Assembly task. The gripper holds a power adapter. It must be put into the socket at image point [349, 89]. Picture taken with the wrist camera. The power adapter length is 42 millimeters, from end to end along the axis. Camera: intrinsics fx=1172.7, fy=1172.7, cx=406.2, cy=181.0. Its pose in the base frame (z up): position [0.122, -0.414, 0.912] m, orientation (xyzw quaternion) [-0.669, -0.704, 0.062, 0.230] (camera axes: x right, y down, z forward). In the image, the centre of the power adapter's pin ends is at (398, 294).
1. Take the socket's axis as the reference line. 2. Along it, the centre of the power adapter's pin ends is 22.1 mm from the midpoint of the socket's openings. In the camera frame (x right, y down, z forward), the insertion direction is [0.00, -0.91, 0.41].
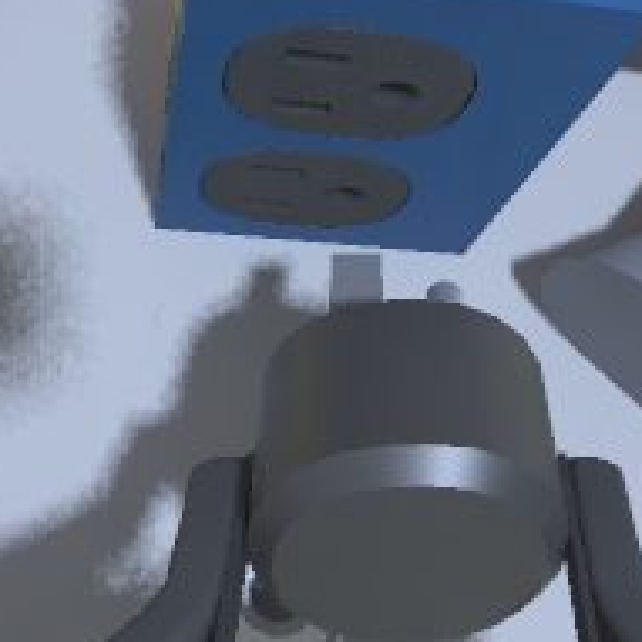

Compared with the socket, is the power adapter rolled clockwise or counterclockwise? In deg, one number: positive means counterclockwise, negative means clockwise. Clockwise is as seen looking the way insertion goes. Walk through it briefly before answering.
Across its tip, its midline runs from (334, 295) to (461, 292)
Matched to the socket, that would run from (335, 284) to (459, 303)
So it's rolled about 14° counterclockwise
So: +14

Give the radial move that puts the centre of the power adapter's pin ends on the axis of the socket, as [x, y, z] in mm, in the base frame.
[0.0, -9.4, 12.5]

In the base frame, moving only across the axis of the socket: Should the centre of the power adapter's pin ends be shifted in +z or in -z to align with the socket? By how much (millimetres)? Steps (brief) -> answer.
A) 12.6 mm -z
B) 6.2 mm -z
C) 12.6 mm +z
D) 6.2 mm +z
Move right ≈ -6.5 mm, along [0.00, 0.98, 0.21]
Move away from the camera ≈ -14.2 mm, along [0.00, 0.21, -0.98]
z: -6.5 × 0.21 + -14.2 × -0.98 = 12.6 mm
So: C

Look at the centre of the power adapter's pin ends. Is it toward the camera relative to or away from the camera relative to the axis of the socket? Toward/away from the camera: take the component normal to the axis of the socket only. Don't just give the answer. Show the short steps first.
Tip at (398, 294), socket at (349, 89)
Gap along the axis ≈ 22.1 mm
Pushed straight in, it lands at (398, 139)
Its miss has a component of 49.6 px away from the camera
Scale that way ≈ 3.5 px/mm
Offset = 49.6 / 3.5 = 14.2 mm
So: away

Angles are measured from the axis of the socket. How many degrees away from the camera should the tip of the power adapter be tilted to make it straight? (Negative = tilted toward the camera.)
-31°

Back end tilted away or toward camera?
toward

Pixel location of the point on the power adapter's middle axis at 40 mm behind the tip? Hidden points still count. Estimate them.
(409, 553)

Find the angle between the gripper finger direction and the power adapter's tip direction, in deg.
7°

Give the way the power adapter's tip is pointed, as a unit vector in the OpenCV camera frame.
[-0.03, -0.57, 0.82]

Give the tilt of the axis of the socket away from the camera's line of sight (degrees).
62°

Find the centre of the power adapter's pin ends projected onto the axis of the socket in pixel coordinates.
(345, 255)

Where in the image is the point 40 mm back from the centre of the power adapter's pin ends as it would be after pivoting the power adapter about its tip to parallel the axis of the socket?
(397, 625)
